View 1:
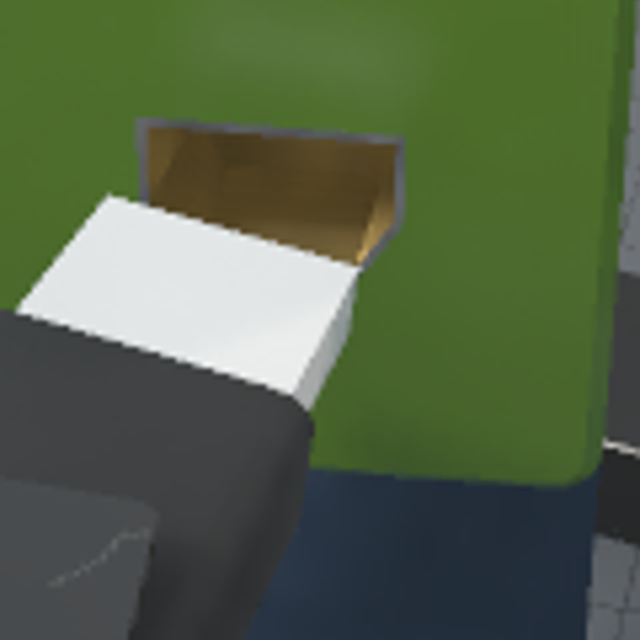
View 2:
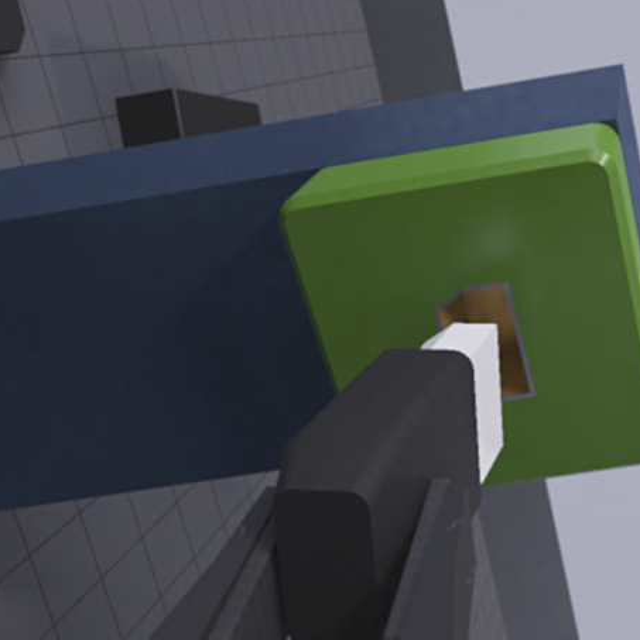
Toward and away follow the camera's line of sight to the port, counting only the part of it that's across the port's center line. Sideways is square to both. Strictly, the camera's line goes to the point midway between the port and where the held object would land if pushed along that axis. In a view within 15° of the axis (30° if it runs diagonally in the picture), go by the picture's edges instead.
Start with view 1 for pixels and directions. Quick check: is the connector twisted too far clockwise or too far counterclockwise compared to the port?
clockwise

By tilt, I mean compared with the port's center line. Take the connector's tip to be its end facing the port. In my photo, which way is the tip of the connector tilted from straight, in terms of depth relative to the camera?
Toward the camera

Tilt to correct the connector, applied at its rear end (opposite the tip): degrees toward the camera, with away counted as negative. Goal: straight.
7°

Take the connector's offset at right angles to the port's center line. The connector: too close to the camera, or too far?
Too far

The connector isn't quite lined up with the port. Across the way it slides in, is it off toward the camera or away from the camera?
away

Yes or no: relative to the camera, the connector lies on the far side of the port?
Yes

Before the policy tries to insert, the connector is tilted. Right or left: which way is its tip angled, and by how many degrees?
Right, 6 degrees
